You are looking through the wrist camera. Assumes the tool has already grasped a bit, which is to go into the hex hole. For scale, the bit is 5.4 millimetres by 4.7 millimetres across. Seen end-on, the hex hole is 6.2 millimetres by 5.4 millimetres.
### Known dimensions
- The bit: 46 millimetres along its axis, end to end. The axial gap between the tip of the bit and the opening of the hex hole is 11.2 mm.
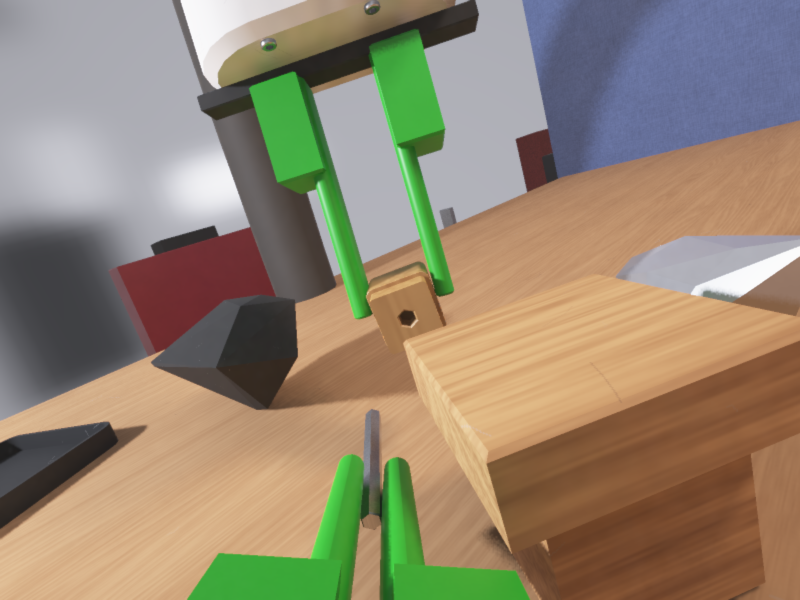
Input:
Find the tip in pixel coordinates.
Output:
(373, 415)
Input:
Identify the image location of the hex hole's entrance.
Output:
(407, 318)
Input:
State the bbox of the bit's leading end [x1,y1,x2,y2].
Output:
[365, 408, 380, 422]
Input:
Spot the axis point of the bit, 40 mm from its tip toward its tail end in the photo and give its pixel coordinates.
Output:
(371, 503)
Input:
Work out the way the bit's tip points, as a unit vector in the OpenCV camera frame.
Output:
[-0.03, -0.28, 0.96]
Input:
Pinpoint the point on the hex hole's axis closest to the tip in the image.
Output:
(408, 330)
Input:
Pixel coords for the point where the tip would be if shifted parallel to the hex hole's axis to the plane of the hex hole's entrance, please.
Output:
(374, 398)
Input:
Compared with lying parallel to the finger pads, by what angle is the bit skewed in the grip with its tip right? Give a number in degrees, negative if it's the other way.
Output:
-2
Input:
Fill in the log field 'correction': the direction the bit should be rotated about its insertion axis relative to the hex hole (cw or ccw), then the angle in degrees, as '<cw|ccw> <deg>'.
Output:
ccw 8
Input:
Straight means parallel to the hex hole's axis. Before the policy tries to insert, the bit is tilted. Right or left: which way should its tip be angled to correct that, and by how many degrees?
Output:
Right, 2 degrees
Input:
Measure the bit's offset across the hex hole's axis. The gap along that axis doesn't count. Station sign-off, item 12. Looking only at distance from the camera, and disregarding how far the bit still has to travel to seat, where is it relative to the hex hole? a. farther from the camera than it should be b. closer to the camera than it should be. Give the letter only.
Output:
a
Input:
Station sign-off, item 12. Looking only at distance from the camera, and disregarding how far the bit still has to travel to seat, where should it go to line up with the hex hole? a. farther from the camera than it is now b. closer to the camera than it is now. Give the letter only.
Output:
b
